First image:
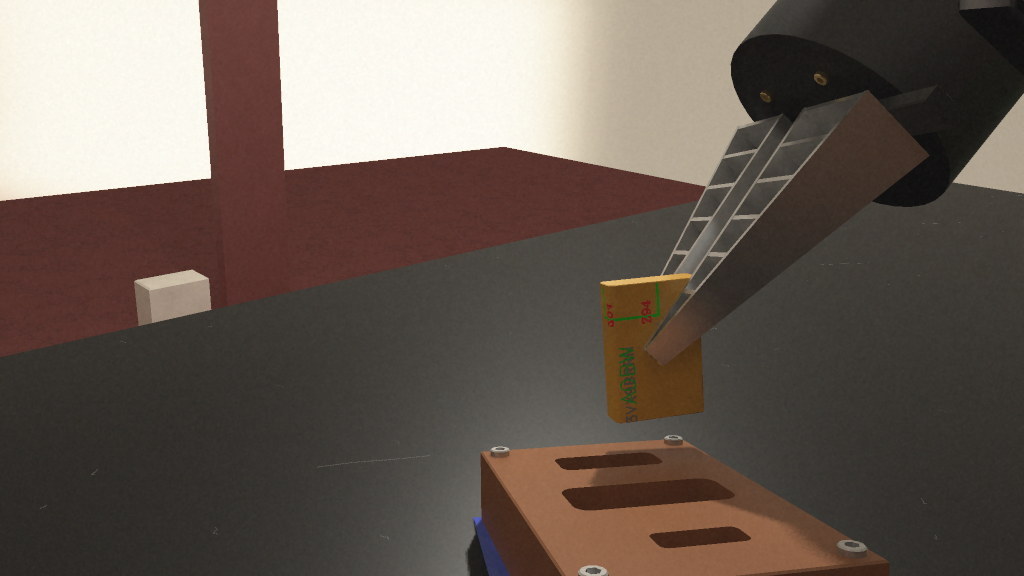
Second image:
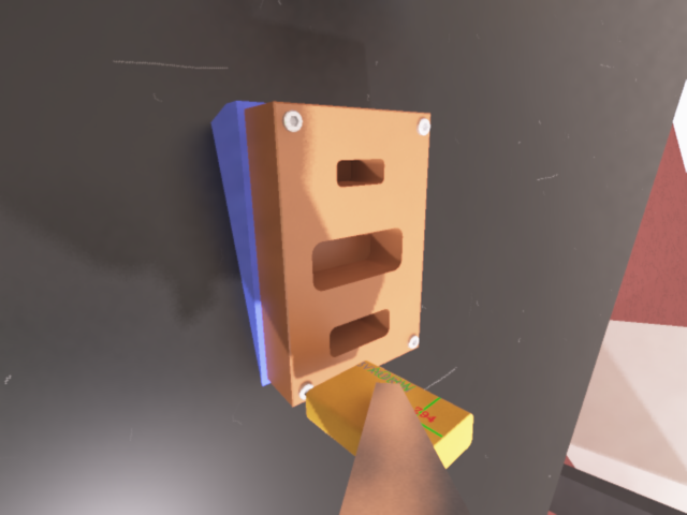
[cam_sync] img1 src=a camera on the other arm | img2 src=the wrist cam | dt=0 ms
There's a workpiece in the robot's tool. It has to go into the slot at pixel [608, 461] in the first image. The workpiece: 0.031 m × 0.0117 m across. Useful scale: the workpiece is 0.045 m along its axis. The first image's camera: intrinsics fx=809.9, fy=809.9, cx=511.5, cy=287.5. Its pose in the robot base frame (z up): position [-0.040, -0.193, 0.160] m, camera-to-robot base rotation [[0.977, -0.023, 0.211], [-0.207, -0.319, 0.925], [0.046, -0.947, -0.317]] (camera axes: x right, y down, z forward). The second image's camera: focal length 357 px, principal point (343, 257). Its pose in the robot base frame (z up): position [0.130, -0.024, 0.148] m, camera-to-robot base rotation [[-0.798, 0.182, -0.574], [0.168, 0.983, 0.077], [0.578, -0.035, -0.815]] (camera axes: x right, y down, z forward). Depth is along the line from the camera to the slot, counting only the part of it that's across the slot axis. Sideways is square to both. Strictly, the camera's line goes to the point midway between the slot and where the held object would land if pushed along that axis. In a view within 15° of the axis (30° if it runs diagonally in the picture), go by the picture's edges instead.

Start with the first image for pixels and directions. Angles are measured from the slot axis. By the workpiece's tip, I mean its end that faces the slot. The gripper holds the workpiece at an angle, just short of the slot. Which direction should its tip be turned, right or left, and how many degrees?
Left, 3 degrees

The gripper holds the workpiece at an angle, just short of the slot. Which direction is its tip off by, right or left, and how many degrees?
Right, 3 degrees

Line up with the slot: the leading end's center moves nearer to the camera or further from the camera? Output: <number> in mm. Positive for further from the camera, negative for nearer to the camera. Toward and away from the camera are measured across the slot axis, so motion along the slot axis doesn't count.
-18

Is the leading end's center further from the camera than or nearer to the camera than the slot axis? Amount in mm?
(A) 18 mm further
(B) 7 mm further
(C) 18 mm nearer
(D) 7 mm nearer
A

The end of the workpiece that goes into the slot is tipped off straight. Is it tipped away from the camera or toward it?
away

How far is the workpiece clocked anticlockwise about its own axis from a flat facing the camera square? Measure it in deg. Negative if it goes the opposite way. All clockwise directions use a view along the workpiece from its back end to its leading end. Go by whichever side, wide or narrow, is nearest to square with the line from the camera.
21

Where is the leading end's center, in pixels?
(655, 413)

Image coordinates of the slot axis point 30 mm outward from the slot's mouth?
(608, 366)

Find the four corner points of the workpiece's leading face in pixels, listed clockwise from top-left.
(605, 414), (691, 402), (706, 411), (617, 424)

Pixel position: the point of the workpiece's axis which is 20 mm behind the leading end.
(652, 354)

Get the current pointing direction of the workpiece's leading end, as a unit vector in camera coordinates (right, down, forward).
[0.07, 0.99, 0.14]

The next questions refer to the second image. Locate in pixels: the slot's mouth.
(361, 332)

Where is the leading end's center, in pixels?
(339, 387)

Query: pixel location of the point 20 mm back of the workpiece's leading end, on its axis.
(378, 412)

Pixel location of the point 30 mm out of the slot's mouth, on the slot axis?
(415, 363)

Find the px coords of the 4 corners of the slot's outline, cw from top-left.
(329, 329), (390, 307), (389, 334), (330, 359)

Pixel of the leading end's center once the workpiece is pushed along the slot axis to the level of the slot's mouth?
(322, 372)

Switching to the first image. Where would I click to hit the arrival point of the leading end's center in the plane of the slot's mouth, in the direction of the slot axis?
(655, 447)
